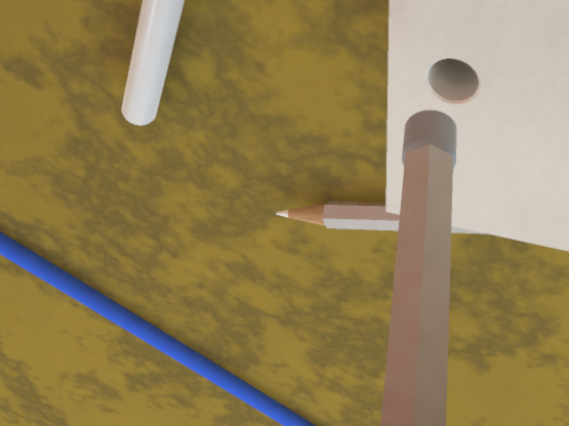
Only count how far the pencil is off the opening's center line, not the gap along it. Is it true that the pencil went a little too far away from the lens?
Yes
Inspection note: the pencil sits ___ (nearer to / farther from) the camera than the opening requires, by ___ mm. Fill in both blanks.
Farther from, 0.6 mm
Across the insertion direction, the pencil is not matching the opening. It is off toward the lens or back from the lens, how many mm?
Back from the lens, 0.6 mm.
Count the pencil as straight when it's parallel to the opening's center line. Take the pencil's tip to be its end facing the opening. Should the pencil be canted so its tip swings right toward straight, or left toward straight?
Right
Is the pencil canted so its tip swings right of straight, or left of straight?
Left
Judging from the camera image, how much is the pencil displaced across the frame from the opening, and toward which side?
0.8 mm toward the left
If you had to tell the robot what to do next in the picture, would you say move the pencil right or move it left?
I'd say move it right.
